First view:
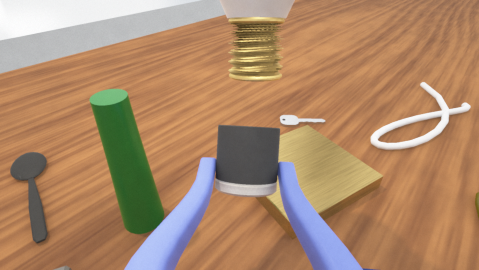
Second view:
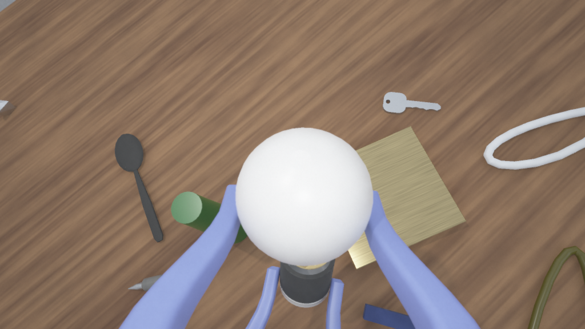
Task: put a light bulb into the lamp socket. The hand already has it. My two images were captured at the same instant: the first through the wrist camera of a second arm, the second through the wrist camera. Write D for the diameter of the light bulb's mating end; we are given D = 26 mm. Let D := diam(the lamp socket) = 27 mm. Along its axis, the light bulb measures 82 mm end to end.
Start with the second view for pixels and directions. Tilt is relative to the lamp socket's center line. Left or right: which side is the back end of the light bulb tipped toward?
Left
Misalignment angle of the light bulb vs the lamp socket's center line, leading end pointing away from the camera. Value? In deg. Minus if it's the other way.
18
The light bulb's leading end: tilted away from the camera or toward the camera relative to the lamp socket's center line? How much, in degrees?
away, 18 degrees
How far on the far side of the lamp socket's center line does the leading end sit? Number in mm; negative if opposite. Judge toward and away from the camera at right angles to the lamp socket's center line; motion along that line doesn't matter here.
-11.1
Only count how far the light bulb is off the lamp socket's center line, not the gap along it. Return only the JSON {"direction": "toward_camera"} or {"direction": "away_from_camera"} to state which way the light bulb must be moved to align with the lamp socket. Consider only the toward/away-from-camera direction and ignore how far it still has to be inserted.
{"direction": "away_from_camera"}
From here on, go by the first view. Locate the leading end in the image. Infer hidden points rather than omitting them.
(255, 77)
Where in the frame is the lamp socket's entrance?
(249, 126)
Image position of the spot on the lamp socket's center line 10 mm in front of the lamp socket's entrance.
(250, 107)
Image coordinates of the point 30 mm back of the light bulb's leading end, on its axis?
(256, 8)
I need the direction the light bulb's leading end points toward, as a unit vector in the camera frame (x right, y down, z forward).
[0.00, 0.94, 0.34]
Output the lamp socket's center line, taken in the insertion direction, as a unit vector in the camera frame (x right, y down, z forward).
[-0.06, 1.00, 0.02]
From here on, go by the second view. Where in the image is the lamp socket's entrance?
(307, 254)
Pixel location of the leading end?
(309, 245)
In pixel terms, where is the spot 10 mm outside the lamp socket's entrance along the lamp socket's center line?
(309, 243)
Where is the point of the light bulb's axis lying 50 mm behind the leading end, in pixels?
(304, 203)
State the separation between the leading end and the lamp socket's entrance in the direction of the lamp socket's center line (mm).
23.3 mm
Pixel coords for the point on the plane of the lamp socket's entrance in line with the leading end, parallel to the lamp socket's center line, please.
(306, 270)
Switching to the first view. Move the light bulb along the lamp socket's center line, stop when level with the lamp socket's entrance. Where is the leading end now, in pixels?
(252, 126)
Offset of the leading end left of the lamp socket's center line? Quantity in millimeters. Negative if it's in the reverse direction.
-1.6
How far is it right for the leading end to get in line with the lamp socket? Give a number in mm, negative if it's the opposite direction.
-1.6
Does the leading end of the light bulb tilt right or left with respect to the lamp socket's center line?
right
